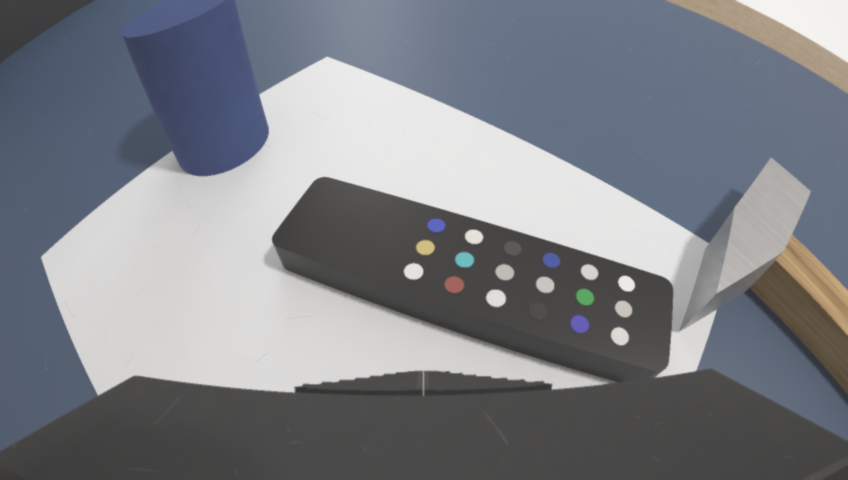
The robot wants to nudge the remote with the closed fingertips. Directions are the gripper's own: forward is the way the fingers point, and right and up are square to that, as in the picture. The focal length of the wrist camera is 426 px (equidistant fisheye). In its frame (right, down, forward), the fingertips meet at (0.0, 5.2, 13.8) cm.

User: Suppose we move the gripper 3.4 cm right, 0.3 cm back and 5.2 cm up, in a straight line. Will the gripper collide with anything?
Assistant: No.

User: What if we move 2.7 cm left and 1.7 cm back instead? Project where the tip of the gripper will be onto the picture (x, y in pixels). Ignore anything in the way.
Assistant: (336, 414)

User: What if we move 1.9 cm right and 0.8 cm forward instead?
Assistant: (476, 383)
